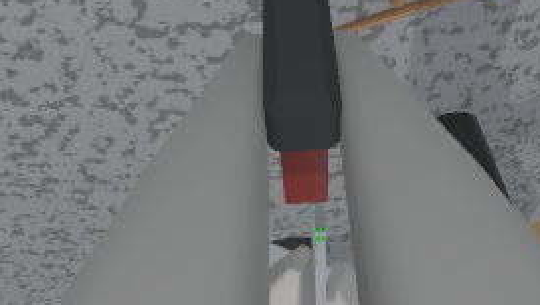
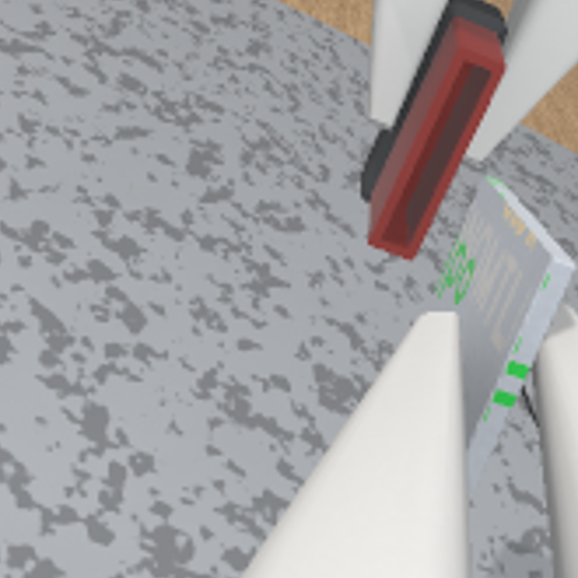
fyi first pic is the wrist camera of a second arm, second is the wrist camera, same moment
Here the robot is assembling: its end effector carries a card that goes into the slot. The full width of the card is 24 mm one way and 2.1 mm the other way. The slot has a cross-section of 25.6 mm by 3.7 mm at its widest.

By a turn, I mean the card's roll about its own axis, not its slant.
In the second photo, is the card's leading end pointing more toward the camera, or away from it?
away
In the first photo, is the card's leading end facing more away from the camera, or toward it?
toward
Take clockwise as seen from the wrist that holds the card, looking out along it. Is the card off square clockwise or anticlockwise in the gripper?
clockwise
